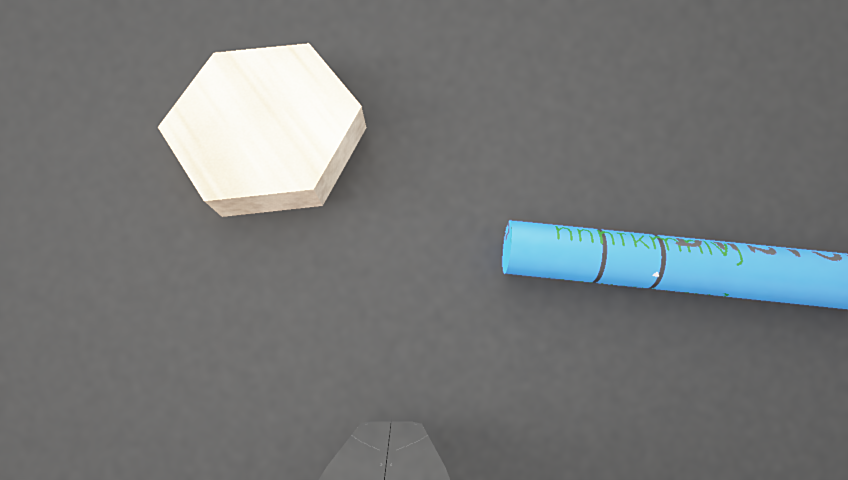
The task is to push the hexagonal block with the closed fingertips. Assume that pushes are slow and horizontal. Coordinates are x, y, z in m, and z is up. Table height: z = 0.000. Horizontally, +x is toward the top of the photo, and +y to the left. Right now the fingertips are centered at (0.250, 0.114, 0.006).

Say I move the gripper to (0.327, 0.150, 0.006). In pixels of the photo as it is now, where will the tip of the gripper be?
(286, 174)

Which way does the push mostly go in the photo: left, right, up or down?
up

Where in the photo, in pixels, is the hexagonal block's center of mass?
(266, 127)

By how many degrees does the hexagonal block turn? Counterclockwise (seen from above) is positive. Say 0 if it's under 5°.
0
